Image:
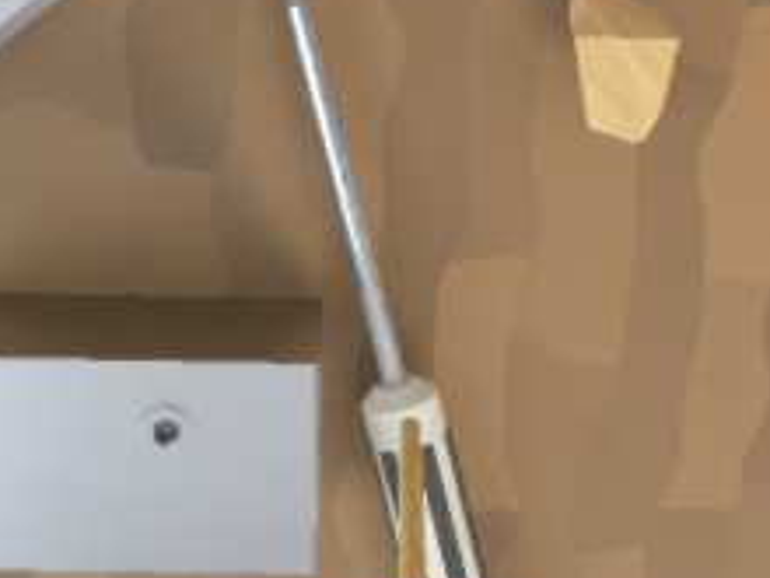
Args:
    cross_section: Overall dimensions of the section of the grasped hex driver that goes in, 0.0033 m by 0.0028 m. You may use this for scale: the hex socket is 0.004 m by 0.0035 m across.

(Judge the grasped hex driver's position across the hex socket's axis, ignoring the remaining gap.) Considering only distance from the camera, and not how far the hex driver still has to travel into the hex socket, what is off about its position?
It is too close to the camera
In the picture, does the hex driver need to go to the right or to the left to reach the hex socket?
It needs to go to the left.
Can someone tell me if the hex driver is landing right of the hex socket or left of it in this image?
It's landing right of it.
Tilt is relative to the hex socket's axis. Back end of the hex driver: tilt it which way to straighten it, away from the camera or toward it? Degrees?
Away from the camera, 2°
